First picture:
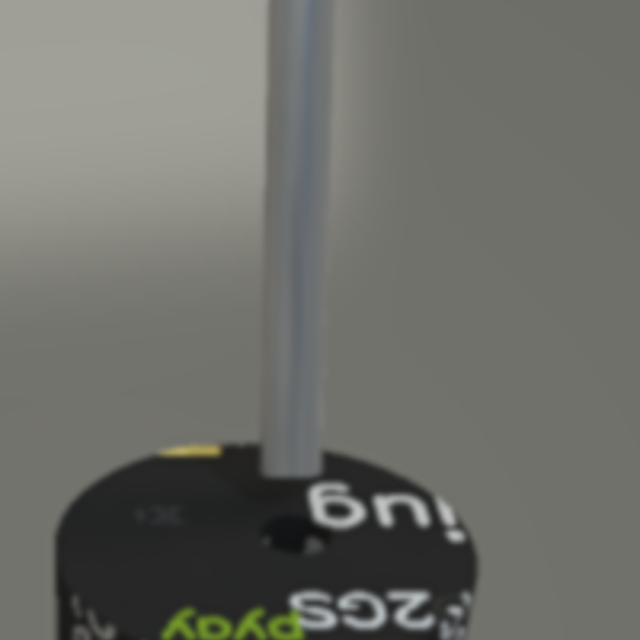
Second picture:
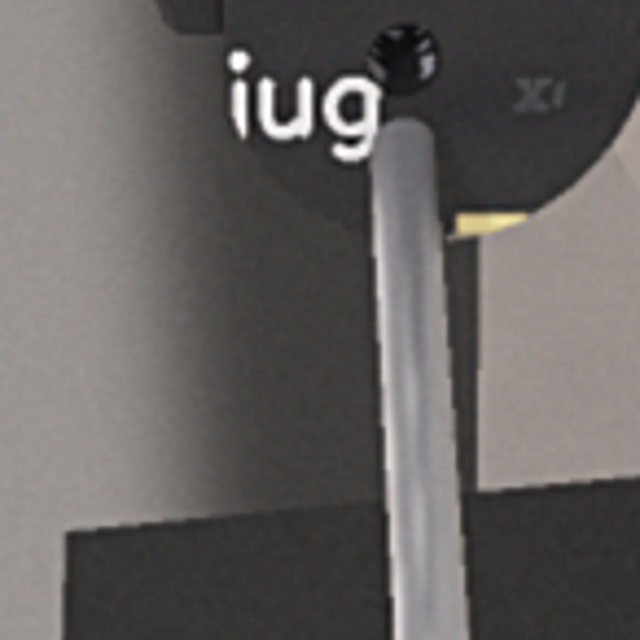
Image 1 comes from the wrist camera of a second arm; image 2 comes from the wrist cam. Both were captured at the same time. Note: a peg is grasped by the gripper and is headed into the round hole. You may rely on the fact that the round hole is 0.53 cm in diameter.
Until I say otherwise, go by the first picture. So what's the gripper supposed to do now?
Tilt the peg's tail end 4 deg right and 21 deg closer to the camera, pivoting on its tip. Move the peg 1 mm right and 5 mm closer to the camera. Then slide it straight in.
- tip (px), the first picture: x=290, y=473
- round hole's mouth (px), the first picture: x=295, y=534
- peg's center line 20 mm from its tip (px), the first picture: x=297, y=185
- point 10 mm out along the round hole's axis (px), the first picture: x=308, y=407
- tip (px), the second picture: x=401, y=142
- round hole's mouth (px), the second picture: x=403, y=61
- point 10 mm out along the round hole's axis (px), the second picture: x=411, y=122
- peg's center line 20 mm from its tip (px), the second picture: x=415, y=369
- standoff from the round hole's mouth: 2 mm
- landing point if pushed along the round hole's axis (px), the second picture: x=400, y=129
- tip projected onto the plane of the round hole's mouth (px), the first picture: x=287, y=498
